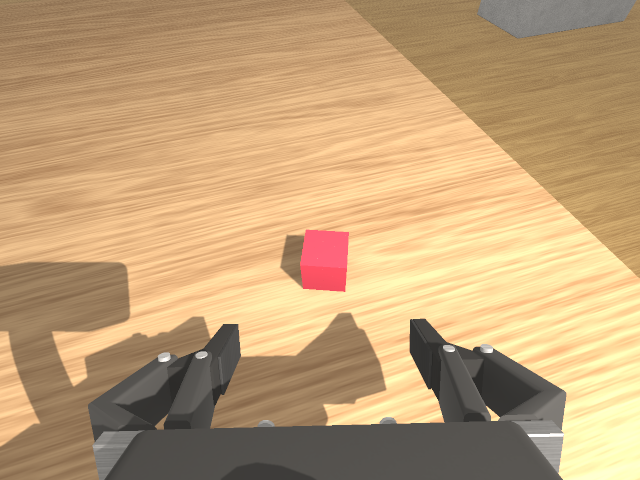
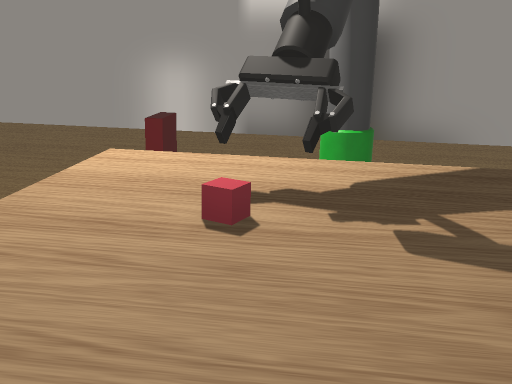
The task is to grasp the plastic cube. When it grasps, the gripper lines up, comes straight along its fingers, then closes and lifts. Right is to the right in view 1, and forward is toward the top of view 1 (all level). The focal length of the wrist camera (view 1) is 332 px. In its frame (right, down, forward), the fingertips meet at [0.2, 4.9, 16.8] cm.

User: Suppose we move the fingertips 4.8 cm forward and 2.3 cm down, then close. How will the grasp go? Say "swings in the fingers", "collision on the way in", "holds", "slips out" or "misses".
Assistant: misses

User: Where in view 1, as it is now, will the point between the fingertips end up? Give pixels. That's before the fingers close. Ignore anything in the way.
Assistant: [324, 280]

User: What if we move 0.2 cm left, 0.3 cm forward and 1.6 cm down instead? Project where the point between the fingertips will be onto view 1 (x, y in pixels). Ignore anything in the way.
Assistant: [321, 342]

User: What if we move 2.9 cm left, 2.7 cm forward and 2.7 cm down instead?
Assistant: [278, 312]

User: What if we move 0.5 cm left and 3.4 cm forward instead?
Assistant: [314, 280]

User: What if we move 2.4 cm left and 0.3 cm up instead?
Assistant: [275, 335]

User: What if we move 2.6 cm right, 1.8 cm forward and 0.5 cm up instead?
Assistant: [373, 299]

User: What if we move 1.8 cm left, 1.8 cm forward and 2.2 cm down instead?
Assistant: [294, 322]
